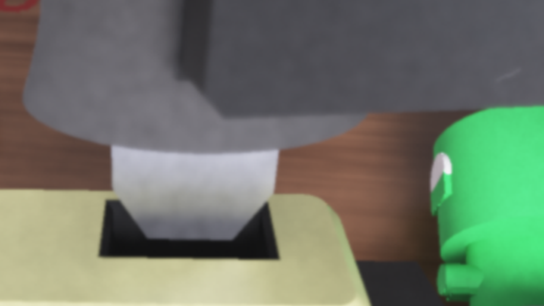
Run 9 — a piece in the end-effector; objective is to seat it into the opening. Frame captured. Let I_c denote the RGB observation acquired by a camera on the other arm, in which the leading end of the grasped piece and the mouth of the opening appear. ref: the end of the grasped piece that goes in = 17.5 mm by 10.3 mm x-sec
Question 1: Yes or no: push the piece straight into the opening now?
Yes. It's lined up and straight, so push it straight in.
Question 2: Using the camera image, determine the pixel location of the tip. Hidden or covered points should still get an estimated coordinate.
[189, 225]
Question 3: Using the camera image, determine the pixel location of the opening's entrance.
[187, 228]
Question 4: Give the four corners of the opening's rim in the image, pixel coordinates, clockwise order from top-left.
[112, 202], [261, 205], [271, 255], [106, 253]
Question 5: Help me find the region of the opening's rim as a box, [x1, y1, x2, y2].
[106, 202, 271, 255]
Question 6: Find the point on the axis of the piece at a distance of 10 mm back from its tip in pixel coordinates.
[192, 150]
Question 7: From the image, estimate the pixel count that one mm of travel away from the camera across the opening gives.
4.3
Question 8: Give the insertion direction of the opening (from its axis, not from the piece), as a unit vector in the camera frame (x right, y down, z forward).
[-0.01, 0.80, 0.59]
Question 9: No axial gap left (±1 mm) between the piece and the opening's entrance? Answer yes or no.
yes
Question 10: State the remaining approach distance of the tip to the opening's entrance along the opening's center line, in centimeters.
0.02 cm
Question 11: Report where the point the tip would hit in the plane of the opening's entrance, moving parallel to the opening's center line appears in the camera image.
[189, 227]
